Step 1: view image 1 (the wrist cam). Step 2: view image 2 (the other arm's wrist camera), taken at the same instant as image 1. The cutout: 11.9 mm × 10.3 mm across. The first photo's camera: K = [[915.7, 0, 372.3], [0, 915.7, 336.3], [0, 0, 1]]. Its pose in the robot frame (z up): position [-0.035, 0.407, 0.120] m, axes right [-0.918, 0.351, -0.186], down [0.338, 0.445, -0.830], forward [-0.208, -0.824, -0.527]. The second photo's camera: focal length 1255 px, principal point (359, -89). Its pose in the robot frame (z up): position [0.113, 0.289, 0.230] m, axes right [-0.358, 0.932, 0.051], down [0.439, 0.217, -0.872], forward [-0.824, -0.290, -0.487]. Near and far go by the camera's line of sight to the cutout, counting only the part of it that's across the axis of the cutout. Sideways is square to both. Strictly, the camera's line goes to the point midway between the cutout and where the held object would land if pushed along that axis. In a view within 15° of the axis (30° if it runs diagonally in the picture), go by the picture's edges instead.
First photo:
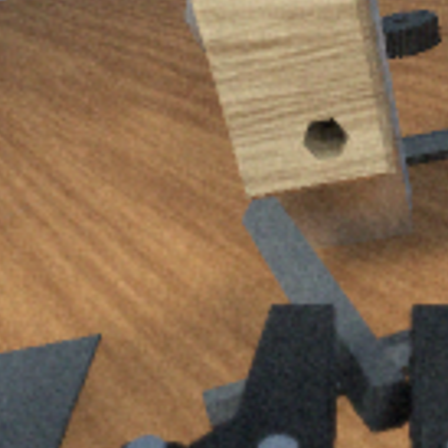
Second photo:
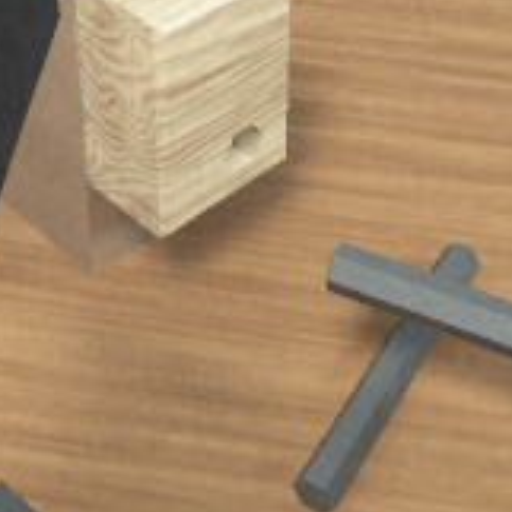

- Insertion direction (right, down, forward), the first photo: [0.00, -0.54, 0.84]
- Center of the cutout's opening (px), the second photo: (243, 147)
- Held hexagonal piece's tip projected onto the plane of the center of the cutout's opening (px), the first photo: (280, 150)
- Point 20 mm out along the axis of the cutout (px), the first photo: (321, 170)
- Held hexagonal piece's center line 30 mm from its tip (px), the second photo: (474, 316)
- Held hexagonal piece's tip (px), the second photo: (334, 265)

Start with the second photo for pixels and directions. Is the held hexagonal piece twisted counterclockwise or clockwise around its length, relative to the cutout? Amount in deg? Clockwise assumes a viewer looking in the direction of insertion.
Clockwise, 10.7°
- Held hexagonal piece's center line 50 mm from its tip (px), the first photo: (335, 324)
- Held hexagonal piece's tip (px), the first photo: (264, 217)
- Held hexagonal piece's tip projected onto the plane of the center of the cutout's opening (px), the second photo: (204, 174)

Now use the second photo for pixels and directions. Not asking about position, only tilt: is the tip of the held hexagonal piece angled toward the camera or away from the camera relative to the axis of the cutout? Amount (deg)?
Toward, 13.8°
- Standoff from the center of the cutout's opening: 39.1 mm
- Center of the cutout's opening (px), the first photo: (325, 139)
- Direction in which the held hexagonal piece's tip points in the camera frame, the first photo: [-0.34, -0.47, 0.81]

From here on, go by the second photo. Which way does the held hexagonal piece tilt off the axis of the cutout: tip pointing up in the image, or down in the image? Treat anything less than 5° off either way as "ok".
Down
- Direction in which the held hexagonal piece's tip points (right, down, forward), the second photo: [-0.92, -0.25, 0.29]

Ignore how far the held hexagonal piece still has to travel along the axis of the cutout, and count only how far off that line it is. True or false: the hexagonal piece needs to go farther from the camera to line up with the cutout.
True

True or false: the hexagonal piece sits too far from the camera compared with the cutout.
False
